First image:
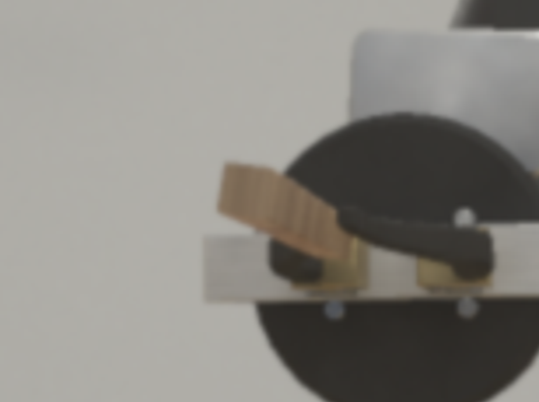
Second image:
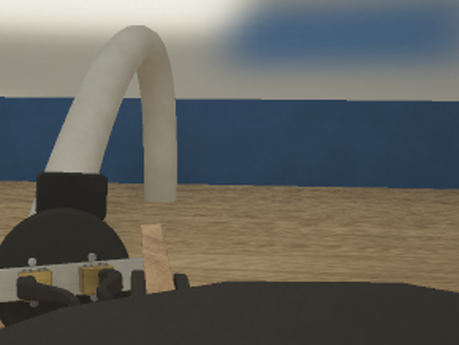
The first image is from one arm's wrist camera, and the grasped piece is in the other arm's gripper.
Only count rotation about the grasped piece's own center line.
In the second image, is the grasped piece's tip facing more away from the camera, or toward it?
Away
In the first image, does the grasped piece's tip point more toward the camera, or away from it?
Toward
